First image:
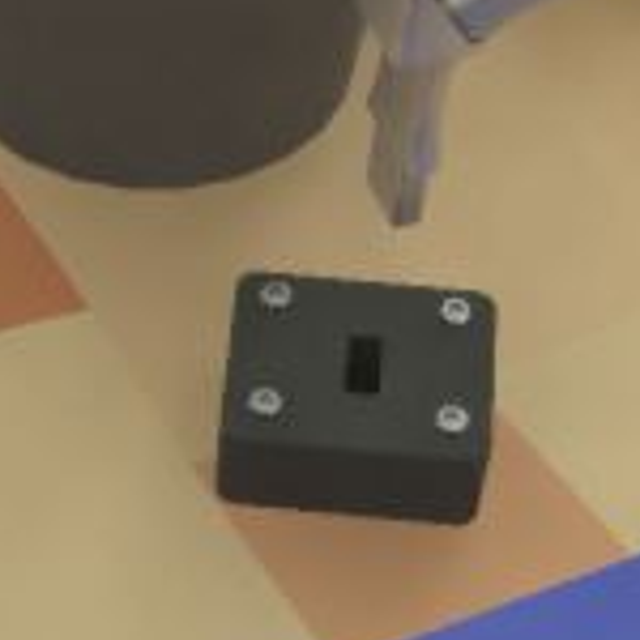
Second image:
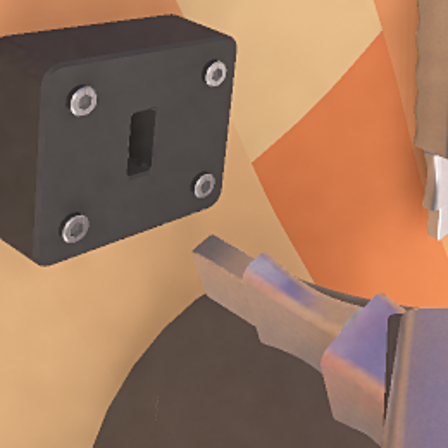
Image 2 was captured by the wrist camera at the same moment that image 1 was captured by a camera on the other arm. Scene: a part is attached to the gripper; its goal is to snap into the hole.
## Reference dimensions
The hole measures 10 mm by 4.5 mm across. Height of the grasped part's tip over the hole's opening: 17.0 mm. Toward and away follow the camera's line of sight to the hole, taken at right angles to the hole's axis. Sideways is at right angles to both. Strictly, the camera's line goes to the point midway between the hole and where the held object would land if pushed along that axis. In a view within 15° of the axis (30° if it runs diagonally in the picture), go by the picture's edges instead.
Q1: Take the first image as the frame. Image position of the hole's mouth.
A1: (364, 363)
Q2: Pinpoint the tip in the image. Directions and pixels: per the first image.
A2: (393, 201)
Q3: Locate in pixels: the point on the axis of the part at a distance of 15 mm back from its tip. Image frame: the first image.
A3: (408, 107)
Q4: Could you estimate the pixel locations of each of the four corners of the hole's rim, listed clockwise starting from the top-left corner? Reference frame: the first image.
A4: (349, 333), (383, 336), (379, 393), (344, 390)
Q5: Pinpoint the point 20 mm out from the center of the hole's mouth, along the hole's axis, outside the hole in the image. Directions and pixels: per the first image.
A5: (380, 249)
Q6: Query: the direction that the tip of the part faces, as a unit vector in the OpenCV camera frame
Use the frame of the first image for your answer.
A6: [-0.02, 0.56, 0.83]
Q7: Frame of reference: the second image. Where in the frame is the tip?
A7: (208, 264)
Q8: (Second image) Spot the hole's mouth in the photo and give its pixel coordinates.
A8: (143, 143)
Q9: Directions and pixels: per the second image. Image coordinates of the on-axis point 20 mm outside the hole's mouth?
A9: (239, 192)
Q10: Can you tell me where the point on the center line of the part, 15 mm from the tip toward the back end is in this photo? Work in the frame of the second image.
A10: (286, 312)
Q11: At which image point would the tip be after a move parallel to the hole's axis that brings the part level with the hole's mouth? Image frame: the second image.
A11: (130, 218)
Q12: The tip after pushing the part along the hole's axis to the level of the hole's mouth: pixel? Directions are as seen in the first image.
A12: (378, 298)
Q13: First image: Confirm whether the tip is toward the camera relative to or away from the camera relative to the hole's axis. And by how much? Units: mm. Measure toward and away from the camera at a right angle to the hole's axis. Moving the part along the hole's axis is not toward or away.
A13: Away, 12 mm
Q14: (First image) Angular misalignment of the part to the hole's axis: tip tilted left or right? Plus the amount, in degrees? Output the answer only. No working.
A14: Left, 0.4 deg
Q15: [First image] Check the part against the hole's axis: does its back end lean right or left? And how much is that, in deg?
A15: Right, 0.4 deg
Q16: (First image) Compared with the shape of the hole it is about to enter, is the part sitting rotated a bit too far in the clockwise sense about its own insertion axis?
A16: No
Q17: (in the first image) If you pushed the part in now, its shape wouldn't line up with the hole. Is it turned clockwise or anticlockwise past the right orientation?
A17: It's turned anticlockwise past it.
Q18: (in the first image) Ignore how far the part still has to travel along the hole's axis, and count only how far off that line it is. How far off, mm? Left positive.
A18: -1 mm
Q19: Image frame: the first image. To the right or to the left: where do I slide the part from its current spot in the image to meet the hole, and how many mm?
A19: To the left, 1 mm
